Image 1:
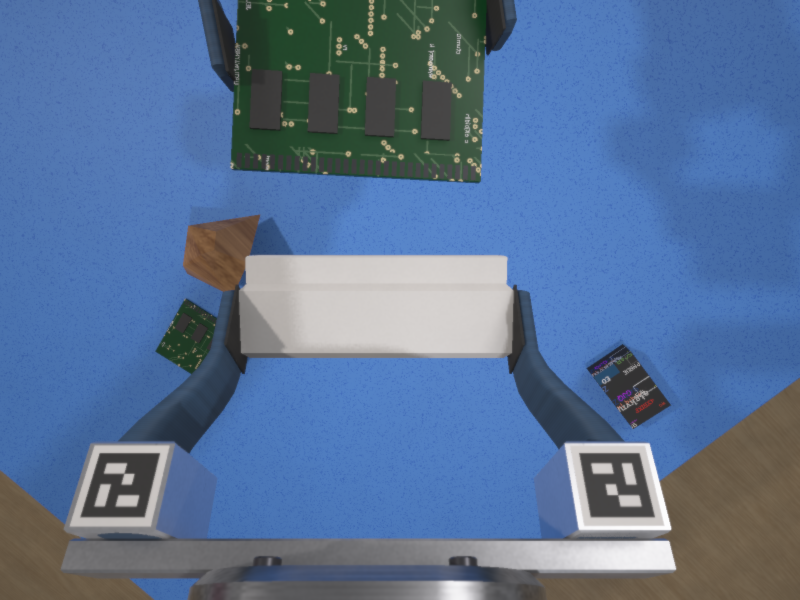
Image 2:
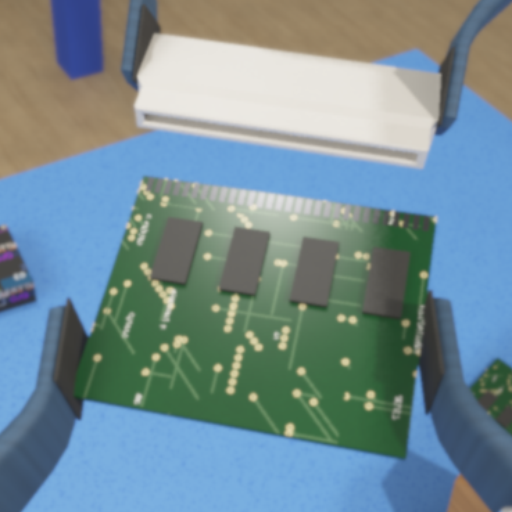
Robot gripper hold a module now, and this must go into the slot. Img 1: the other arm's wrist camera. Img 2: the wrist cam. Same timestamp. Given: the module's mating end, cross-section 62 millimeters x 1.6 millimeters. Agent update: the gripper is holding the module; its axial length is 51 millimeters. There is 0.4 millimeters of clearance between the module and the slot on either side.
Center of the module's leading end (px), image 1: (357,176)
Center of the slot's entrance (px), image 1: (376,255)
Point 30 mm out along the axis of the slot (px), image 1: (376,136)
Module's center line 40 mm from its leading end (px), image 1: (363,18)
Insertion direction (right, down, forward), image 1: [0.00, 0.99, 0.12]
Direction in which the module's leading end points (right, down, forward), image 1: [-0.04, 1.00, -0.02]
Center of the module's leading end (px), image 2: (286,197)
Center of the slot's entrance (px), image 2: (278,138)
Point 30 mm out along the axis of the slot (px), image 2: (256,239)
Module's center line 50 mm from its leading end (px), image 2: (233,423)
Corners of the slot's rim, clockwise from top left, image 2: (144,114), (417,155), (414,162), (145,122)
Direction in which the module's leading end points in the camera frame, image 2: [0.20, -0.89, 0.41]
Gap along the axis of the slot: 20 mm
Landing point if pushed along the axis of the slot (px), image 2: (299,131)
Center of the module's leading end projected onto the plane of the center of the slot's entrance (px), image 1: (358,256)
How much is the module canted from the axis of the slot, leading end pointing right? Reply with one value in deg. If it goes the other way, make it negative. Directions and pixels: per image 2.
1.3
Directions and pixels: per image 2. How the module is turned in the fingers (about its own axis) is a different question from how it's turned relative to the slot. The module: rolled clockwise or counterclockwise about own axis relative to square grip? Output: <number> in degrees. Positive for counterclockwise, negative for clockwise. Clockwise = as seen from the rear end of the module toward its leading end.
1.5
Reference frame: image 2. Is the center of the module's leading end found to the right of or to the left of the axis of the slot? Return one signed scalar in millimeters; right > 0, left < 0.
4
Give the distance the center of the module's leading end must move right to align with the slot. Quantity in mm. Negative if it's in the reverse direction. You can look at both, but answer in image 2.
-4
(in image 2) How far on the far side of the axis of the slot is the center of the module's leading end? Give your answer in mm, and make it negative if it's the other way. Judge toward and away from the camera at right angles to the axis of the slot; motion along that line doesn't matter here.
-3
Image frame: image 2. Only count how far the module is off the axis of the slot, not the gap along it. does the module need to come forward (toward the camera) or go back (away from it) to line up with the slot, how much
back, 3 mm
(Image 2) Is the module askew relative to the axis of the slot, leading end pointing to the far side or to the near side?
Near side
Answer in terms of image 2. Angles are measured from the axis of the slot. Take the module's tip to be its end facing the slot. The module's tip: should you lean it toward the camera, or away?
away
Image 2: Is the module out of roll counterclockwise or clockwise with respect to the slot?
Counterclockwise
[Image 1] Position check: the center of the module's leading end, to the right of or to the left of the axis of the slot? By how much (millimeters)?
Left, 5 mm
